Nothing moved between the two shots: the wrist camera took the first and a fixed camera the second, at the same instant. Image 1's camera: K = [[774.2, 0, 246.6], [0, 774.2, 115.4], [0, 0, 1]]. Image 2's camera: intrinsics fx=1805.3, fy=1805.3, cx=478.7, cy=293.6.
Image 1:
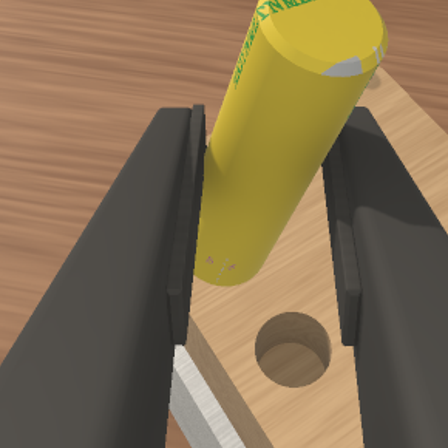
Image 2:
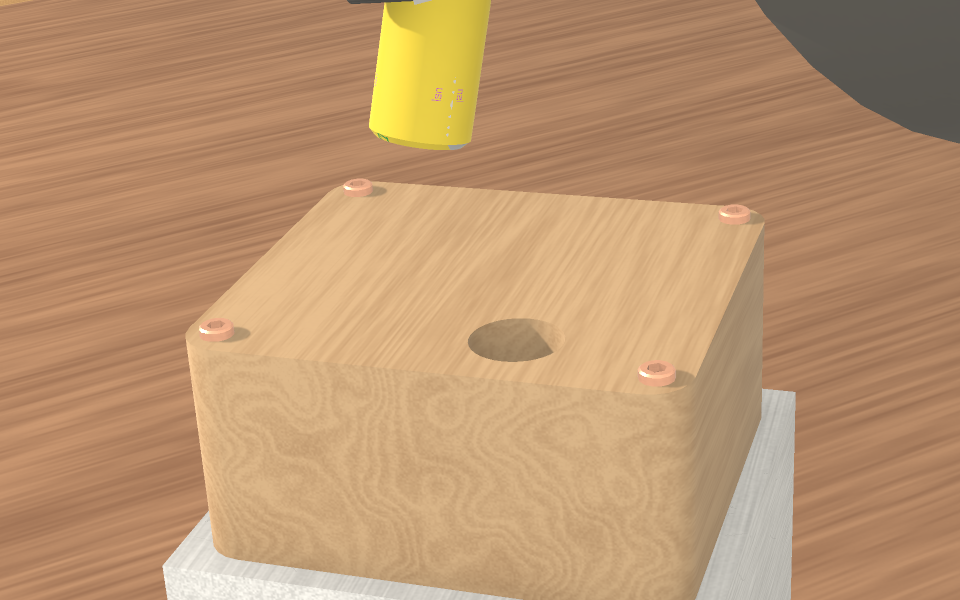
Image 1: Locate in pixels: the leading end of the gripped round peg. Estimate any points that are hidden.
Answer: (220, 246)

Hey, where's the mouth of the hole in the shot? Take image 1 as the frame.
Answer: (293, 348)

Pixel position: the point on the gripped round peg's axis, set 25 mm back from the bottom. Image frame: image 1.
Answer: (258, 164)

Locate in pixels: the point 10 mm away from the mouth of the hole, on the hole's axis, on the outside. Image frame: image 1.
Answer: (294, 329)

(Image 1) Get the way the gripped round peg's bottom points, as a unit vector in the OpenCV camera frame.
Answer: [-0.23, 0.58, 0.78]

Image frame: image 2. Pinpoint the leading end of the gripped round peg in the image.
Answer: (419, 139)

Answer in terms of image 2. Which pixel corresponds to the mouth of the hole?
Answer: (516, 339)

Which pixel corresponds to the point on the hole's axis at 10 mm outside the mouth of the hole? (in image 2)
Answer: (513, 280)

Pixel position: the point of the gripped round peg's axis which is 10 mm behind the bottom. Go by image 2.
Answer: (428, 71)

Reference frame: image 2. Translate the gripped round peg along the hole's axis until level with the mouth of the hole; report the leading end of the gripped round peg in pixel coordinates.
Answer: (434, 356)

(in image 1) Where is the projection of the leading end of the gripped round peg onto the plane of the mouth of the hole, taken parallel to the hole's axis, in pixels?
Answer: (228, 327)

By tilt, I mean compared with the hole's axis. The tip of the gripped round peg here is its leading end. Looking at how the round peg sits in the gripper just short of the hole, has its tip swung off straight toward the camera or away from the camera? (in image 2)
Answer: Its tip has swung 9° toward the camera.

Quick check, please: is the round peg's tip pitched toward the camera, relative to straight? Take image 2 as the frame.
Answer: Yes

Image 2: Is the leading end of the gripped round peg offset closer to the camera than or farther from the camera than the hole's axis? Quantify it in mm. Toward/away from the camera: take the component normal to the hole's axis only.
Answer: 4.2 mm closer

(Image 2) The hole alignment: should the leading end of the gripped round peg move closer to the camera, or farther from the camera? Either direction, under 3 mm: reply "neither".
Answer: Farther

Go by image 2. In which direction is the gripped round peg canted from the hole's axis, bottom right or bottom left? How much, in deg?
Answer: 11 deg left

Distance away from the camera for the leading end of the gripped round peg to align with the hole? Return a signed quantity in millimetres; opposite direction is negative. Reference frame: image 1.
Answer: -4.5

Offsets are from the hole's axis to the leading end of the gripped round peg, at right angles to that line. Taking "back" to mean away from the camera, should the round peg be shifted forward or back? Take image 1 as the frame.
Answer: forward

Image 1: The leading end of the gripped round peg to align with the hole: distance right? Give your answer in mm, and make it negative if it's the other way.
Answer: +12.6

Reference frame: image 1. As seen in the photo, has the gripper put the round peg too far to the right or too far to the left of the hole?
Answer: It has put it too far to the left.

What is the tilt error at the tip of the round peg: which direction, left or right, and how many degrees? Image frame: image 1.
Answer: Left, 15°
